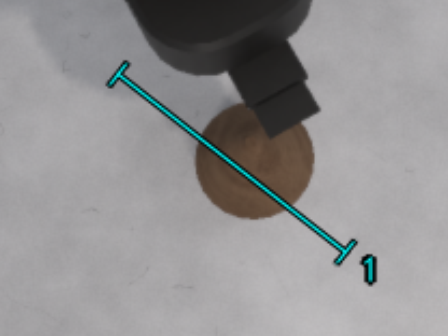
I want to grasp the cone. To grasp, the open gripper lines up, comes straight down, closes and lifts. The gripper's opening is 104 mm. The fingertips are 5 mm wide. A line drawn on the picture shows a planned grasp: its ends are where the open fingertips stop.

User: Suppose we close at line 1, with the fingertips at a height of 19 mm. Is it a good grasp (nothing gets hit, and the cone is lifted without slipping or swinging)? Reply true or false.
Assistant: false
